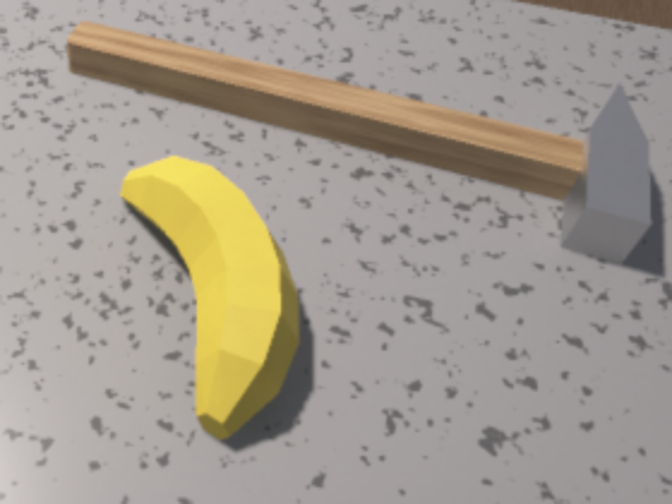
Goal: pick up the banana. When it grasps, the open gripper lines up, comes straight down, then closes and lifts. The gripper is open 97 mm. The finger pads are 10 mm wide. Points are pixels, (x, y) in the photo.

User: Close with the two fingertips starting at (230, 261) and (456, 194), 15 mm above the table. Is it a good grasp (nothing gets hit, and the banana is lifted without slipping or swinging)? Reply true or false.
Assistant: false
